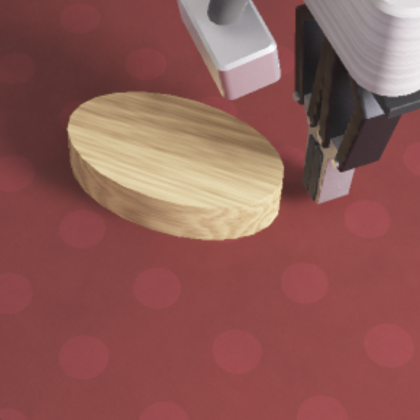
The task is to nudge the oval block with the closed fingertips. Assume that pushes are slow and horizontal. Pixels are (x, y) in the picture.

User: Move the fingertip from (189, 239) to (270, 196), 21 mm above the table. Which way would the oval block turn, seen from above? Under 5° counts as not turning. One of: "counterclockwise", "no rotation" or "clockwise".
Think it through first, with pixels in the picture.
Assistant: In the picture, it goes mostly right.
The center of mass is at (174, 164). Projected to the push's height, it's at (174, 155).
The push's line passes below the center of mass.
Pushing right, below the center of mass, turns it counterclockwise.
Answer: counterclockwise
